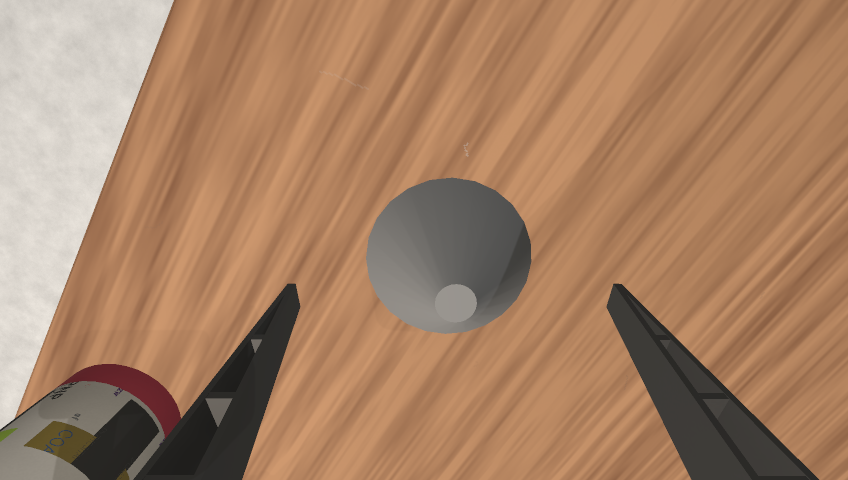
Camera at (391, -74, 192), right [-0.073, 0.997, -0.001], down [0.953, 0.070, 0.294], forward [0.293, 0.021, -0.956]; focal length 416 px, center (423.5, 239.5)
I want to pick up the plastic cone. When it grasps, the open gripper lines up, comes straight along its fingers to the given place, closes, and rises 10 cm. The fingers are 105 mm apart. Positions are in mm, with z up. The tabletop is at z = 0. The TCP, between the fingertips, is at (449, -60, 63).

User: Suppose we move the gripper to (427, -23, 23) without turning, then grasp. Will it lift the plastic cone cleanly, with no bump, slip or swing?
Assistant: No.

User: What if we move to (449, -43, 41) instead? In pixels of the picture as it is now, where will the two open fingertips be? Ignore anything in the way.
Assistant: (356, 275) and (625, 275)

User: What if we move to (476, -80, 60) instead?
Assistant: (244, 355) and (534, 355)

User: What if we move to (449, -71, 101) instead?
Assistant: (207, 355) and (626, 355)

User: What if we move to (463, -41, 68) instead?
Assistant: (350, 342) and (661, 342)

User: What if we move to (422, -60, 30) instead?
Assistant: (321, 198) and (587, 198)

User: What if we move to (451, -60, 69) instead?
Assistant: (293, 307) and (615, 308)

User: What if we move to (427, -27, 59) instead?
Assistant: (399, 236) and (715, 237)

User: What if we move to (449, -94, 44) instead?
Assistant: (222, 267) and (498, 267)
